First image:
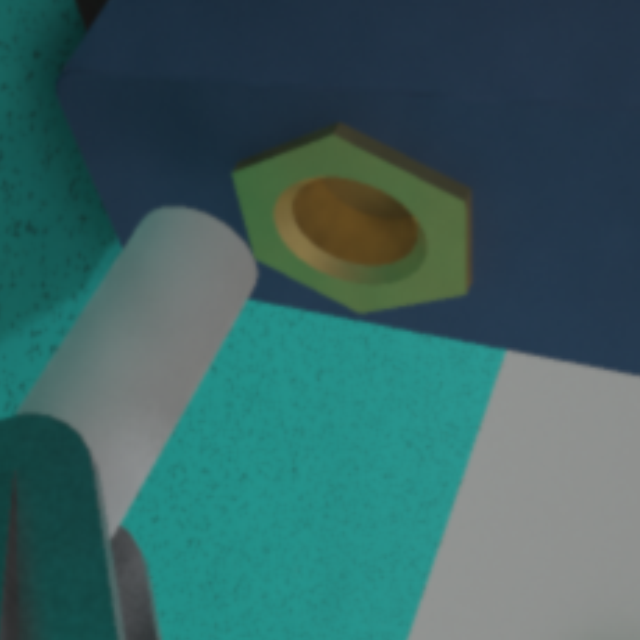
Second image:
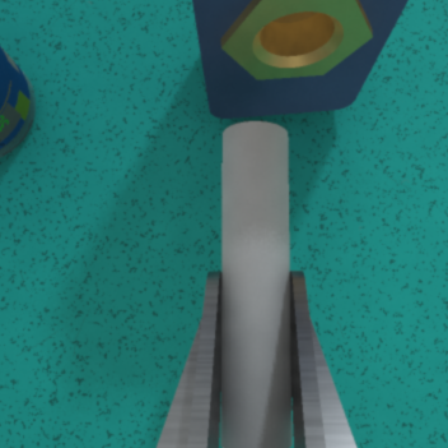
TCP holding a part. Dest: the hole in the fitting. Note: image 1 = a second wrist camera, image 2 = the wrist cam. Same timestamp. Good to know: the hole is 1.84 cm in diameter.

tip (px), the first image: (195, 257)
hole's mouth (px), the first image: (347, 233)
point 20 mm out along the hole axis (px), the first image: (294, 343)
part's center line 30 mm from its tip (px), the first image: (92, 426)
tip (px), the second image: (255, 135)
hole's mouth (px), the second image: (297, 42)
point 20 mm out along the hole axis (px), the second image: (306, 120)
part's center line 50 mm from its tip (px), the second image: (256, 322)
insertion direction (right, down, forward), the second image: [-0.10, -0.99, 0.11]
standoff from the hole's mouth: 17.3 mm
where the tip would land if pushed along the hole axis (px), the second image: (249, 75)
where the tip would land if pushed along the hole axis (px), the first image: (247, 163)
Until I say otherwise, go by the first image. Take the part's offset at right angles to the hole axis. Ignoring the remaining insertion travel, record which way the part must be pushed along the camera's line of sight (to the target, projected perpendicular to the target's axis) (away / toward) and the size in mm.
Away, 4.5 mm
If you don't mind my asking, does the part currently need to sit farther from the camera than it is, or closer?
farther
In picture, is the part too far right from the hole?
No
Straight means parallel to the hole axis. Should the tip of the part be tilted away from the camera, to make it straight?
No
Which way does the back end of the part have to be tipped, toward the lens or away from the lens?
Away from the lens
